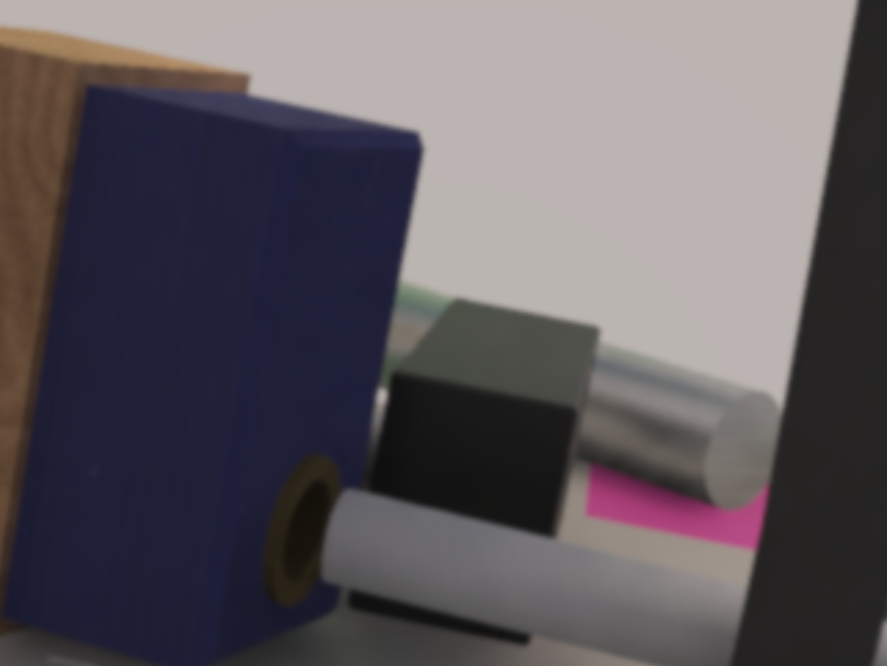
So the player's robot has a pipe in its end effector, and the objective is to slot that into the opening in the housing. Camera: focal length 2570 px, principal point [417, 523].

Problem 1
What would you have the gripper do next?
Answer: Swing the pipe's tail end 7° closer to the camera, pivoting on its tip. Move the pipe 1 mm down in the image and 1 mm closer to the camera. Then slide it straight in.

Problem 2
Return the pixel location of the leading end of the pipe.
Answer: [337, 535]

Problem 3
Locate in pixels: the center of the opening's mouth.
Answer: [307, 531]

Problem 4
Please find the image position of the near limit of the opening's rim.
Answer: [290, 526]

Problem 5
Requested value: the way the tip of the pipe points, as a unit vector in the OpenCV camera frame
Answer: [-0.95, -0.24, 0.21]

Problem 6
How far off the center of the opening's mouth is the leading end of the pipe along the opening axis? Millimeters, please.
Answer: 3 mm

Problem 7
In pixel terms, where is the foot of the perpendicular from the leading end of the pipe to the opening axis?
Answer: [334, 539]

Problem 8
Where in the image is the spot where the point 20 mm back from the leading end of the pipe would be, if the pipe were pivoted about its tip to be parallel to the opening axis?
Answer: [494, 578]

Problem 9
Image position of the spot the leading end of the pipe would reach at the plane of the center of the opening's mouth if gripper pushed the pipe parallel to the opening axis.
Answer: [311, 528]
